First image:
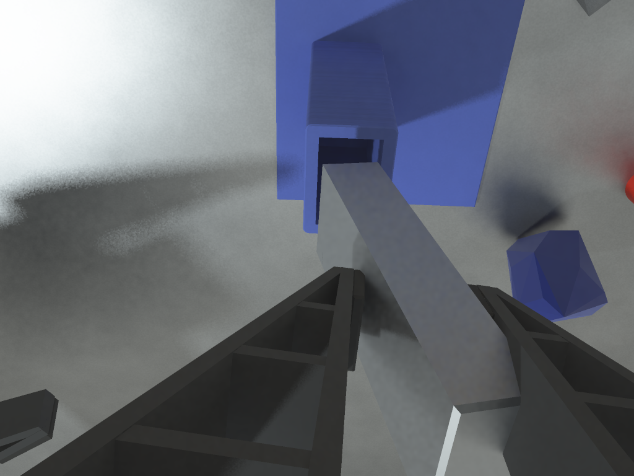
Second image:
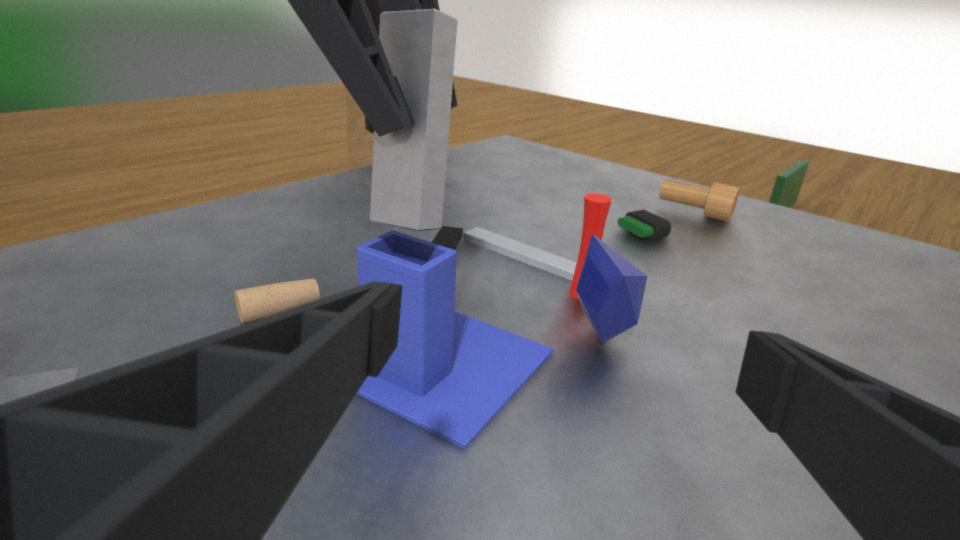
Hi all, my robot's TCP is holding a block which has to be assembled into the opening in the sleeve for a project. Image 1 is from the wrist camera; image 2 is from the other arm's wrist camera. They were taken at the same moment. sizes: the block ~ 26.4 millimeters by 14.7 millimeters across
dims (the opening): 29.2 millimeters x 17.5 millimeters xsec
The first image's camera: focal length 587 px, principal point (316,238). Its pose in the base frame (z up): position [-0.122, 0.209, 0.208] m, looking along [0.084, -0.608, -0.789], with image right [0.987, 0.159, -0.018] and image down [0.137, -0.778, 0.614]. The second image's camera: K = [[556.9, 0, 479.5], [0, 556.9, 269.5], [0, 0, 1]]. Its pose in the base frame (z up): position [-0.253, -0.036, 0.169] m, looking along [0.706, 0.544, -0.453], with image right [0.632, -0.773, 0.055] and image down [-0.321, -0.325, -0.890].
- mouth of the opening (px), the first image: (347,184)
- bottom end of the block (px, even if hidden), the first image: (345,206)
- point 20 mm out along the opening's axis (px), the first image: (349,226)
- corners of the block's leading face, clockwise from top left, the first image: (324,165), (373,163), (363,243), (319,246)
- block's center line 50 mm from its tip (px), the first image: (410,327)
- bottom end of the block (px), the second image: (405,225)
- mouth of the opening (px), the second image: (406,249)
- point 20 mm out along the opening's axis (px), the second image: (406,205)
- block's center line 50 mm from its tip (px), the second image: (413,101)
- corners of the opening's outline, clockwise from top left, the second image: (367,246), (393,234), (446,251), (421,265)
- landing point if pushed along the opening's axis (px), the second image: (405,249)
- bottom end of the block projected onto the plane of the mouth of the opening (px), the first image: (344,184)
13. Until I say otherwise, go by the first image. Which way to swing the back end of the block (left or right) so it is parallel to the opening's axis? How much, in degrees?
left, 14.1°
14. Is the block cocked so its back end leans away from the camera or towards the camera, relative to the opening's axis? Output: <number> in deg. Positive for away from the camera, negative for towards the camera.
-4.5
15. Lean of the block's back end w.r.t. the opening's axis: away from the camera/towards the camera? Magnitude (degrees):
towards, 4.5°
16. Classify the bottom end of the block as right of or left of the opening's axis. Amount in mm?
left, 1.0 mm
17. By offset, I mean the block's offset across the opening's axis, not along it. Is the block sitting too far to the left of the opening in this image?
Yes
